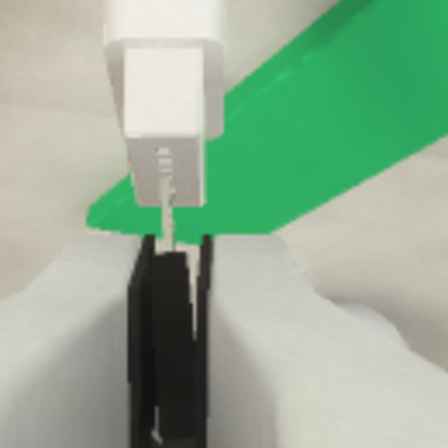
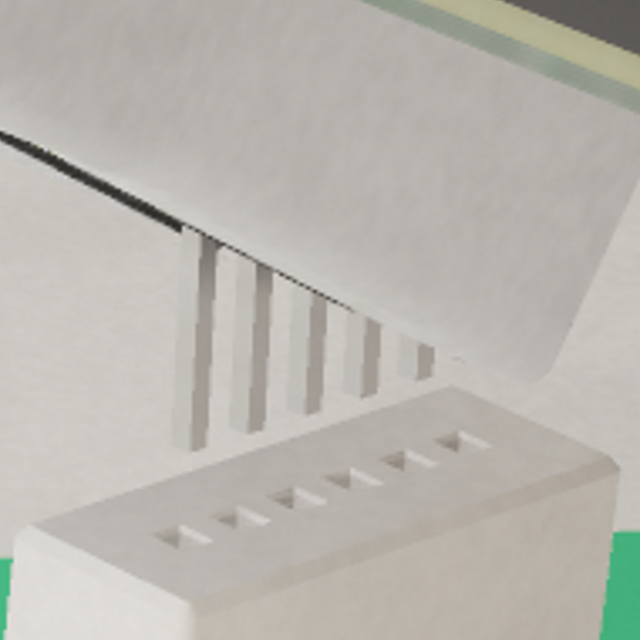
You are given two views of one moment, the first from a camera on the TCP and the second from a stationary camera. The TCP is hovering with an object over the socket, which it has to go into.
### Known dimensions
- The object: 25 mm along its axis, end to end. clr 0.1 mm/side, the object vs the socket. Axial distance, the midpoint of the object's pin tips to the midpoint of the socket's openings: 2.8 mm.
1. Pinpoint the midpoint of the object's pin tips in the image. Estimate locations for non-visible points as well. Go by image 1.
(167, 201)
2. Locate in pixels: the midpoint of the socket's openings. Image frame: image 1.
(166, 174)
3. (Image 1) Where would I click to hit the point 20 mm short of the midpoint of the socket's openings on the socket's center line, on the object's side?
(162, 370)
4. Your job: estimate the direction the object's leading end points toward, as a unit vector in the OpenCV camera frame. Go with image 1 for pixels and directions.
[-0.05, -0.98, 0.16]
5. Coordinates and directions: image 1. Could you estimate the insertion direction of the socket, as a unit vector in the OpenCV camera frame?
[0.02, -0.99, 0.17]
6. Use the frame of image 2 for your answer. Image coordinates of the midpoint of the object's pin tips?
(331, 401)
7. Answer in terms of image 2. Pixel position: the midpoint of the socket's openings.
(324, 489)
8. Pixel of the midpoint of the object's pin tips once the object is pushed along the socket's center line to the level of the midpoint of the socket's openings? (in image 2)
(322, 488)
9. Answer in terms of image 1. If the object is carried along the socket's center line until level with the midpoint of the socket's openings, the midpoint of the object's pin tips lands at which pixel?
(167, 174)
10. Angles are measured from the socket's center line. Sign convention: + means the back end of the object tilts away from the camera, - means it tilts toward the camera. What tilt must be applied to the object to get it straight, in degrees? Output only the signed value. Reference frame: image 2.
-3
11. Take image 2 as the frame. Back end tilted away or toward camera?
away
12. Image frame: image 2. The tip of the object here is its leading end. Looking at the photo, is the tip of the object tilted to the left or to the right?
To the right.
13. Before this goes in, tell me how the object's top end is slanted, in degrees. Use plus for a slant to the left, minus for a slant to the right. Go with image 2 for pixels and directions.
+3°
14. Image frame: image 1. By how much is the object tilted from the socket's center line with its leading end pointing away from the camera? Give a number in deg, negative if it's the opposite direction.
0
